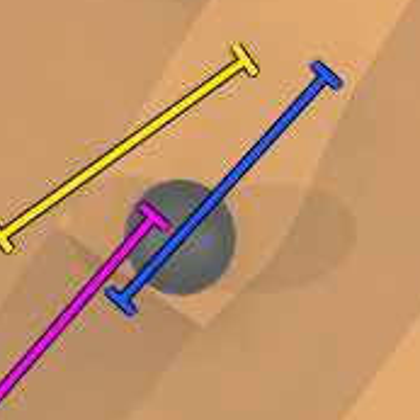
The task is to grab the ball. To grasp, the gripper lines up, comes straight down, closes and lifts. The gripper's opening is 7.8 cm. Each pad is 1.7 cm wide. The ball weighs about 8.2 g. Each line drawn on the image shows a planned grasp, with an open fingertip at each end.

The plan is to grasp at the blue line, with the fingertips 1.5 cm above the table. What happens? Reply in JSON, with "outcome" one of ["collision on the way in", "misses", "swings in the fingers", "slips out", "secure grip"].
{"outcome": "secure grip"}
